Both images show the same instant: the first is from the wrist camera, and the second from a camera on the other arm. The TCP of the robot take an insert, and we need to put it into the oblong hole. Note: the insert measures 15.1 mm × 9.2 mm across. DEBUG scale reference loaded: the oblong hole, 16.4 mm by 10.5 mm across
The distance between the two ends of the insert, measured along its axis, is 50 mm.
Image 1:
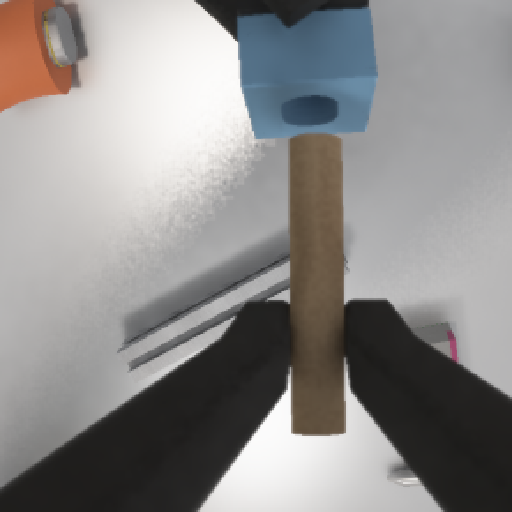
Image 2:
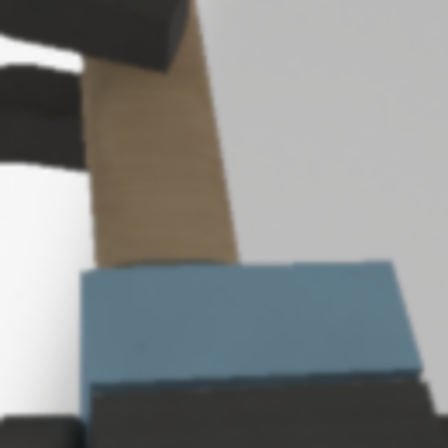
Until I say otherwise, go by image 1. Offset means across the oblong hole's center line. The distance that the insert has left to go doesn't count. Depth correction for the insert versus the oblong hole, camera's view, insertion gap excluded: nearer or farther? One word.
farther
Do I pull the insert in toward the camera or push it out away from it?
Push it out away from the camera, 4.7 mm.
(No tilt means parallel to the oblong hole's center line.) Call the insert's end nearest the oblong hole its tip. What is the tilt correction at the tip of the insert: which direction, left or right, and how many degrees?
Left, 3°
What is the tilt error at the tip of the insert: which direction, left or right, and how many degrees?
Right, 3°
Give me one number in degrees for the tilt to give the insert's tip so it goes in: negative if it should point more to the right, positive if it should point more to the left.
+3°
